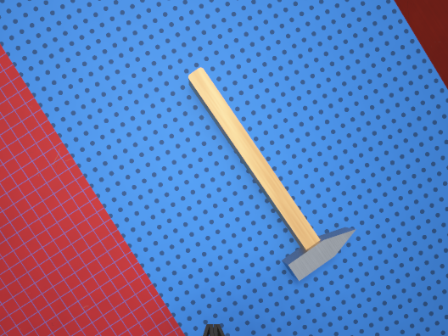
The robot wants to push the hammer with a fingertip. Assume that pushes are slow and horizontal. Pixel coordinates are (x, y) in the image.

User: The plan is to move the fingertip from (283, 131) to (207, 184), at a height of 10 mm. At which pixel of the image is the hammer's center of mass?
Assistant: (304, 238)

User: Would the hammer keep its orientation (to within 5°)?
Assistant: No
